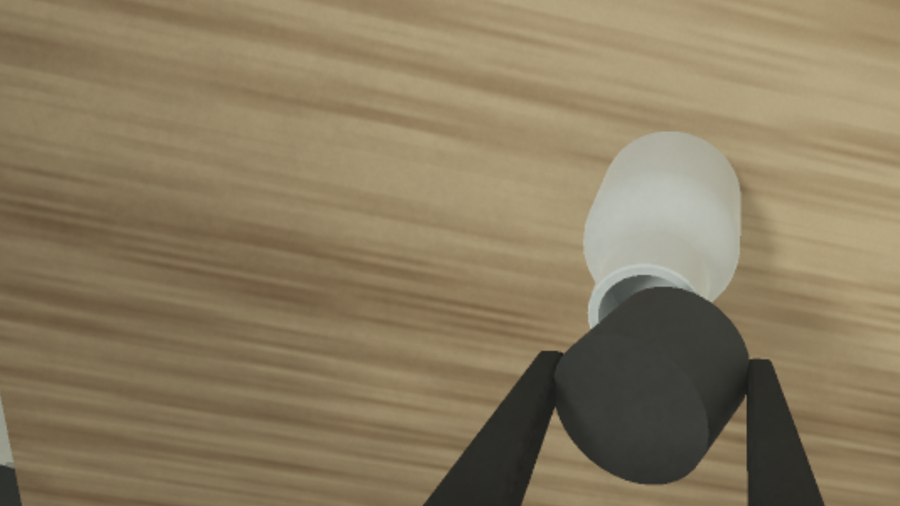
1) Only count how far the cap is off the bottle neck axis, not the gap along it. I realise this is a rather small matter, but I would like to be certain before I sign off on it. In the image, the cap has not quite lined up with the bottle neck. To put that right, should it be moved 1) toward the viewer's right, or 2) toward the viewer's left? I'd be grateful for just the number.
2
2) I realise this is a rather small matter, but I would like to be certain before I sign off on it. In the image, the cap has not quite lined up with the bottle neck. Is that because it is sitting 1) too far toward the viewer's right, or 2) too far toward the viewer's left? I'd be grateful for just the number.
1
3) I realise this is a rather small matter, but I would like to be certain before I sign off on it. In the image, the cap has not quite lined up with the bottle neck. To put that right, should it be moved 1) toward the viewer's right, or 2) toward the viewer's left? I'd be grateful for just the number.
2
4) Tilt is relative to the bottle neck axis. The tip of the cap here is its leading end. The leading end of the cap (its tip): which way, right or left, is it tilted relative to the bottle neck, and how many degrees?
Right, 21°
